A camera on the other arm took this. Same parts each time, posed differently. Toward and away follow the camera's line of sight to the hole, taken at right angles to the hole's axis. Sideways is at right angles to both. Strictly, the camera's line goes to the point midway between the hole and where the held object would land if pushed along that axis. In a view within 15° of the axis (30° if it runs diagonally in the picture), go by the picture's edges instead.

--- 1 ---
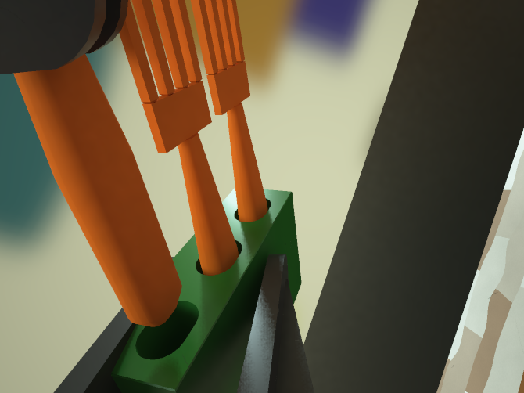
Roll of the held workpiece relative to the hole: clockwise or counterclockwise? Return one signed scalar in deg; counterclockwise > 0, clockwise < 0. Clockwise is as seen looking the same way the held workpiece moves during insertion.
0

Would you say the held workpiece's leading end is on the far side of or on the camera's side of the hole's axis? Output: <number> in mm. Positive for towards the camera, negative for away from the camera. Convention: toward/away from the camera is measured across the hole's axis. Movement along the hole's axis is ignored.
0

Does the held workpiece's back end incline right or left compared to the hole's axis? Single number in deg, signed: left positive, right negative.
0

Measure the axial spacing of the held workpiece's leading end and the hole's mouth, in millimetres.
5

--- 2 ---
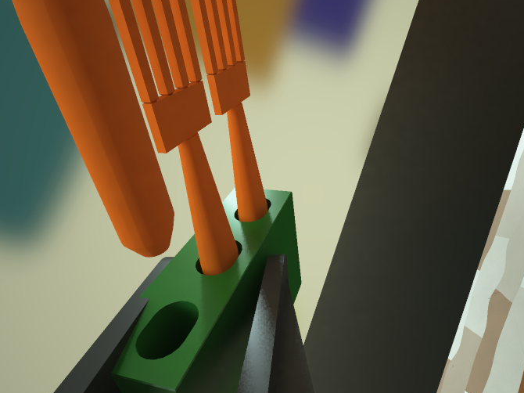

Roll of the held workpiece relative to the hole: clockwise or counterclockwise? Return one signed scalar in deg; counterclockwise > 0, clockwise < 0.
31

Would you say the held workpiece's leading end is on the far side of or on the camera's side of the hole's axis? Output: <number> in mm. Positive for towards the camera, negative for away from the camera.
5

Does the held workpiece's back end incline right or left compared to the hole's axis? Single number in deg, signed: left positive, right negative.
0

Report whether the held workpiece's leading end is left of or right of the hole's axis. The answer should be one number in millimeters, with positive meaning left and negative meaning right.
-4

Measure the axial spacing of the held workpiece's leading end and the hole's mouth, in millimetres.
25

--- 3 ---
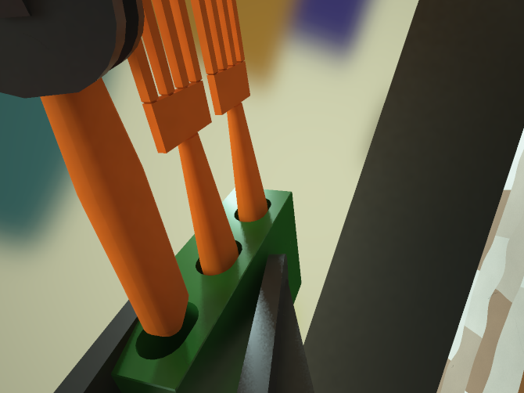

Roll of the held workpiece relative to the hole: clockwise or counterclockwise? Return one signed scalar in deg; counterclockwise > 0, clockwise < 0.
21

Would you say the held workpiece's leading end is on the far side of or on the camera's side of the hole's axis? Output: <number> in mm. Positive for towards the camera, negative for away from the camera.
1

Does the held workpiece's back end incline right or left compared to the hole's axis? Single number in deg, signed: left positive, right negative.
0

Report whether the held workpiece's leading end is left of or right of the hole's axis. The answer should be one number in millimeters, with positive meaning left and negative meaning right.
-1

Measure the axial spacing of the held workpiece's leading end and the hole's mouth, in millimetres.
2

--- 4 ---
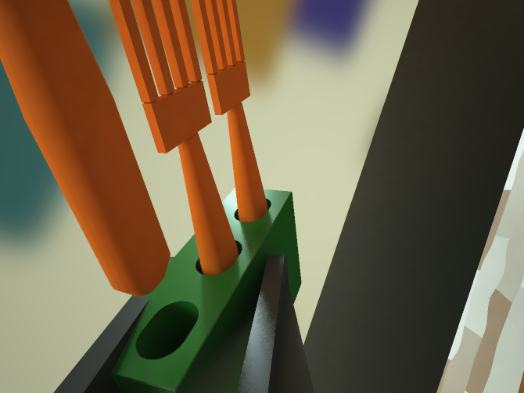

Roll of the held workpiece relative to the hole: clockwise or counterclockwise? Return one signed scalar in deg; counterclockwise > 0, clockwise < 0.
0

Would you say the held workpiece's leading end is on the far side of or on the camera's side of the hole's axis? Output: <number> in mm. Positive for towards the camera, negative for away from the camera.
0

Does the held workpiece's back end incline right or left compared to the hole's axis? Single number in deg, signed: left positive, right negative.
0

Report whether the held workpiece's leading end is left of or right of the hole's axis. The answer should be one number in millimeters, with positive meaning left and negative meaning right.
0

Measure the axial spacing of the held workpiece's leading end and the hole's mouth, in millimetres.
14

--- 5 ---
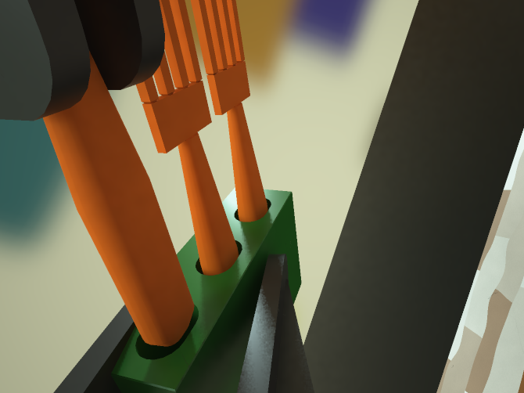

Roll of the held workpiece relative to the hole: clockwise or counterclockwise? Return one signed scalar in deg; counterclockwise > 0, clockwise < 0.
-1

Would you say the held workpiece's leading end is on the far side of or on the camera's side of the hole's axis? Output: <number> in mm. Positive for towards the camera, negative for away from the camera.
2

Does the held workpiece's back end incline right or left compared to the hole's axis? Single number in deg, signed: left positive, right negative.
0

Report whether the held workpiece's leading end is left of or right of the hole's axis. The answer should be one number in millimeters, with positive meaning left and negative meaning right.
-1

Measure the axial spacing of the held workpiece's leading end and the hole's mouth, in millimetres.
0

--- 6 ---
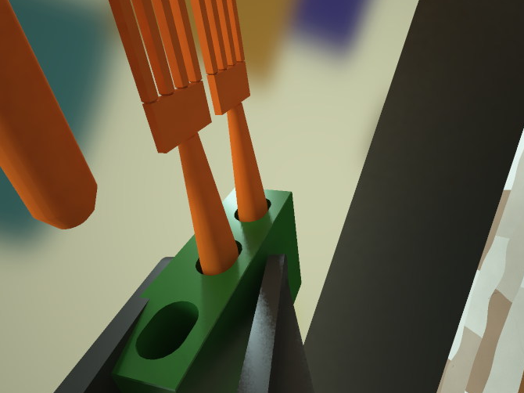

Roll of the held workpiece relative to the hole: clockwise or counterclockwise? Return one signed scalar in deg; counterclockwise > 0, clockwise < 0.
18

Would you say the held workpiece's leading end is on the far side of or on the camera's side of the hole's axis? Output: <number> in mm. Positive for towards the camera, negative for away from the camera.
-8

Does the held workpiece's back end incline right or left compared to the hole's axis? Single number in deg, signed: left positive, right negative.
1

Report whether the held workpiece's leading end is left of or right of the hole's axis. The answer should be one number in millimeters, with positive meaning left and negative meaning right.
6

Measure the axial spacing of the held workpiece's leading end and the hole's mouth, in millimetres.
29

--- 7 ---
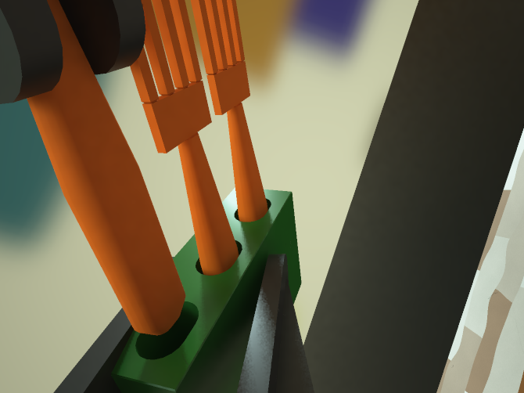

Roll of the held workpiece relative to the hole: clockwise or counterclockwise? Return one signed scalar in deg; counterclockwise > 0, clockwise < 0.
-4

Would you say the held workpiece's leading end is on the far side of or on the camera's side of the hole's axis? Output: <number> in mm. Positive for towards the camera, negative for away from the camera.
0

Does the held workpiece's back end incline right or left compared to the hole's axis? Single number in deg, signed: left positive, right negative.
0

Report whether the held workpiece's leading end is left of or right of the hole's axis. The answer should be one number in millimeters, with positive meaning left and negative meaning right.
0

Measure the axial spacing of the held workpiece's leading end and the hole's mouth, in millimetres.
2
